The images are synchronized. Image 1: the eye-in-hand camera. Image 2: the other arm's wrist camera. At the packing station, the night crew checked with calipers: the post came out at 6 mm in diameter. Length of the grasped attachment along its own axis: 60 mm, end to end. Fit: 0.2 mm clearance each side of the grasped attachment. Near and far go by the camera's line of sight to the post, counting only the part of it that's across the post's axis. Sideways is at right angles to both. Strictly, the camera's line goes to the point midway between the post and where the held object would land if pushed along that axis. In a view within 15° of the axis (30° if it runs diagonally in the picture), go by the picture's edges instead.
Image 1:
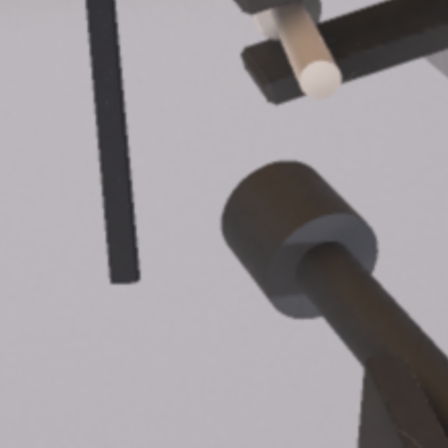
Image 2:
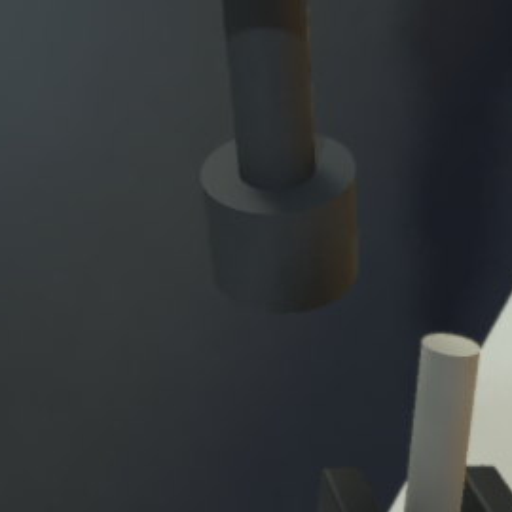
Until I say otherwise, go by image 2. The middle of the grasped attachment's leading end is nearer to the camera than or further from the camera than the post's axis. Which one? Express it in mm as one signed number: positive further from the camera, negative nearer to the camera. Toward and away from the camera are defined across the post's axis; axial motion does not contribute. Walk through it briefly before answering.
Image 2: leading end at (283, 268), post at (451, 344)
Image 1: leading end at (272, 209), post at (320, 80)
Let g be the gap along the axis, d the offset away from image 2's camera, and s the offset to the right in image 2
s ≈ -19.2 mm
In image 2 it looks 6.0 mm out along the axis: 0.93 g + 0.37 d + 0.03 s = 6.0
In image 1 it looks -14.5 mm across the axis (right is positive): -0.87 d + 0.5 s = -14.5
Solving: g = 4.8 mm, d = 5.6 mm
=> 5.6
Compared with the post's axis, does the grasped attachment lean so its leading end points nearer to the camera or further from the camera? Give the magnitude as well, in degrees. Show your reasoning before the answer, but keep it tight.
If it were straight, the grasped attachment would be seen about 71° from end-on
It's seen about 51° from end-on
Its rear end leans 71 - 51 = 20° nearer to the camera, so its leading end points further from the camera
=> further, 20 degrees
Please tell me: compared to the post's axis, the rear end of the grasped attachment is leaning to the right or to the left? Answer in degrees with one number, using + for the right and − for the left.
-5
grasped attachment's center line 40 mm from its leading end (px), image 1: (435, 397)
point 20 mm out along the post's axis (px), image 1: (347, 137)
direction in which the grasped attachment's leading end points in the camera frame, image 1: [-0.30, -0.39, 0.87]
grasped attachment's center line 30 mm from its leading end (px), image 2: (267, 49)
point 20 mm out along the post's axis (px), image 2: (471, 172)
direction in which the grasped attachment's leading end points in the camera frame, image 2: [0.19, 0.83, 0.53]
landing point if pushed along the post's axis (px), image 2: (281, 304)
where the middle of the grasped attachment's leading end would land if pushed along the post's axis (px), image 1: (268, 194)
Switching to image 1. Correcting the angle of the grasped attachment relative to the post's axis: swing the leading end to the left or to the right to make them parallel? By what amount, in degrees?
right, 17 degrees
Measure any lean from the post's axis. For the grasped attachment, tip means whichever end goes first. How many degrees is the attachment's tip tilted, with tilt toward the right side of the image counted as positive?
-17°
